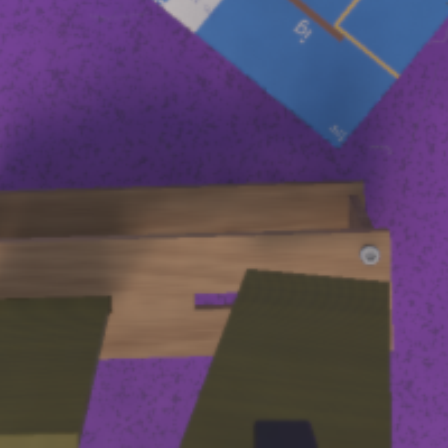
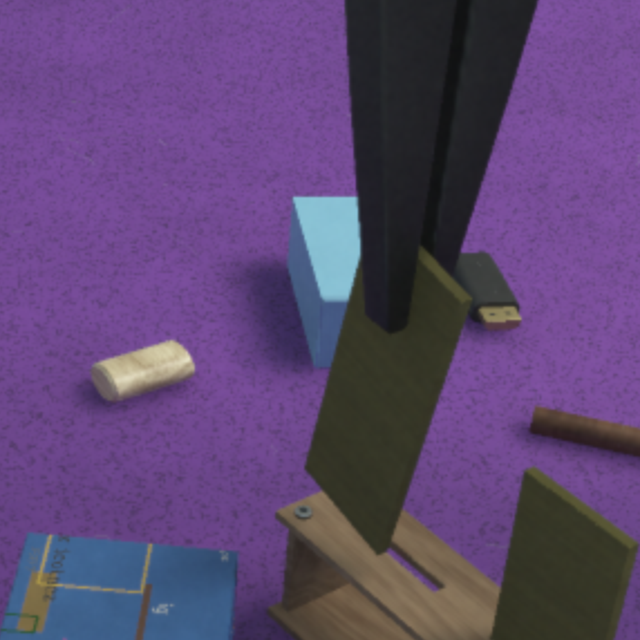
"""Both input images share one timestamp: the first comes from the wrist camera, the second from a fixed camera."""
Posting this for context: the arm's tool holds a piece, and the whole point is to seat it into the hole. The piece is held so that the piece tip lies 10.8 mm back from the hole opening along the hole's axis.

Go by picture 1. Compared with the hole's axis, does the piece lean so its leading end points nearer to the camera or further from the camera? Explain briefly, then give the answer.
Leading end at [317, 281]
50 mm back along its center line: [296, 394]
If it were straight, that would be at [351, 404]
The difference has a component of 16.5 px nearer to the camera
At about 5.26 px/mm, that's 16.5 / 5.26 = 3.1 mm
Its tail end leans asin(3.1 / 50) = 4° that way, so its leading end points further from the camera
=> Further
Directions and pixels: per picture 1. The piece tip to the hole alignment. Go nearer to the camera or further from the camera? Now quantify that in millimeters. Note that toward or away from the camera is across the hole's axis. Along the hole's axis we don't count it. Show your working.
Picture 1: leading end at [317, 281], hole at [263, 300]
Picture 2: leading end at [345, 509], hole at [397, 553]
Let g be the gap along the axis, d the offset away from picture 1's camera, and s the offset to the right in picture 1
s ≈ 14.1 mm
In picture 1 it looks -2.5 mm out along the axis: 0.44 g + 0.9 d - 0.06 s = -2.5
In picture 2 it looks 9.6 mm out along the axis: 0.77 g + 0.53 d + 0.36 s = 9.6
Solving: g = 10.8 mm, d = -7.1 mm
=> Further, 7.1 mm
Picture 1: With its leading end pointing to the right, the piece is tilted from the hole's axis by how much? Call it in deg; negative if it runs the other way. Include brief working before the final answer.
Leading end at [317, 281]
50 mm back along its center line: [296, 394]
If it were straight, that would be at [351, 404]
The difference has a component of 51.4 px to the left
At about 5.35 px/mm, that's 51.4 / 5.35 = 9.6 mm
Its tail end leans asin(9.6 / 50) = 11° that way, so its leading end points to the right
=> +11
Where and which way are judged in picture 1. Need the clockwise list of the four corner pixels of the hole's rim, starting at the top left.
[194, 294], [331, 290], [332, 306], [195, 310]
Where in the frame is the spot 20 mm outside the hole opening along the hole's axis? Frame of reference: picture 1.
[268, 341]
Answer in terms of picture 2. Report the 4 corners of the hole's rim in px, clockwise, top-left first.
[351, 521], [362, 516], [445, 585], [434, 591]
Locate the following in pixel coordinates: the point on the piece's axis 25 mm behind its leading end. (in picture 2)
[363, 447]
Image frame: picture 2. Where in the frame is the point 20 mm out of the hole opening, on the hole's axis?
[405, 496]
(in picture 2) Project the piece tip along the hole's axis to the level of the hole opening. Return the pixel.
[341, 540]
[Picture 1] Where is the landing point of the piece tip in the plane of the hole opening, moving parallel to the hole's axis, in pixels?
[311, 262]
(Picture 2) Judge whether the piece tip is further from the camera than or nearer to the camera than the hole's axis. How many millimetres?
Further, 2.4 mm
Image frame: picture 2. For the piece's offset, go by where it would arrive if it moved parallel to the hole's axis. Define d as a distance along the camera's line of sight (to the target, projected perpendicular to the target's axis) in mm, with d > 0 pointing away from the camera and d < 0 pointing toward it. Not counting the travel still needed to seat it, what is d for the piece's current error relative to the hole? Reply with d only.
2.4
